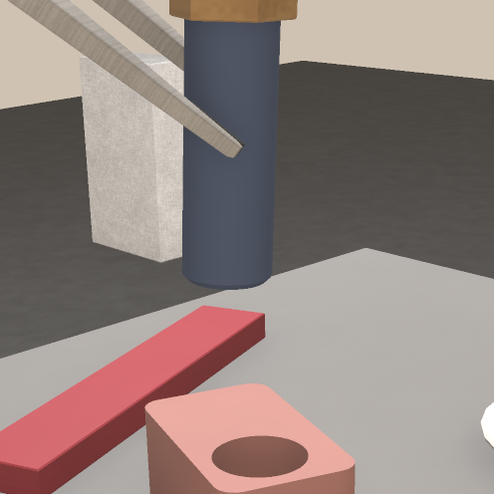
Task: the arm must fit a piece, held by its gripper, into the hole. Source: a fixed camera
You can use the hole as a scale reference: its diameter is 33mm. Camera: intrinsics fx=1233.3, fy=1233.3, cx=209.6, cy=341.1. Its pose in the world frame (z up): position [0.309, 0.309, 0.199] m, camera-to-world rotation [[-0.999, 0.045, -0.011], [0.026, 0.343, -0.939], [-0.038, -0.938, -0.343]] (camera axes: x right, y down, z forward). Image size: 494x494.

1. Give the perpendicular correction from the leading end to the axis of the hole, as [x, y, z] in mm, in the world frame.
[-9.0, 3.2, 0.0]

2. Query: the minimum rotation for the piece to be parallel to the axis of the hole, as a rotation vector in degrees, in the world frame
[-1, 3, 0]

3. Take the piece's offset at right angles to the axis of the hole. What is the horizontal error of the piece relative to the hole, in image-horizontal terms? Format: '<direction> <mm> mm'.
left 9.1 mm

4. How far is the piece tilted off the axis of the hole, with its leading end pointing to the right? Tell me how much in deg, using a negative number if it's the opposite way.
-3

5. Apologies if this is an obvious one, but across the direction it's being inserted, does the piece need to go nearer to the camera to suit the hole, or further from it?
nearer

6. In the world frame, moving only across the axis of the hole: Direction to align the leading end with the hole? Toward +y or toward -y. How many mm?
+y, 3.2 mm
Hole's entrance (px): [259, 455]
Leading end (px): [226, 278]
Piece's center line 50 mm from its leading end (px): [230, 124]
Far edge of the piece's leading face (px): [227, 268]
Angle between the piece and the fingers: 55°
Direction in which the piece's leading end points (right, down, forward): [-0.02, 0.94, 0.33]
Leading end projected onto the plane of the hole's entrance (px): [233, 453]
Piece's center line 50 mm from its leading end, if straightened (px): [221, 124]
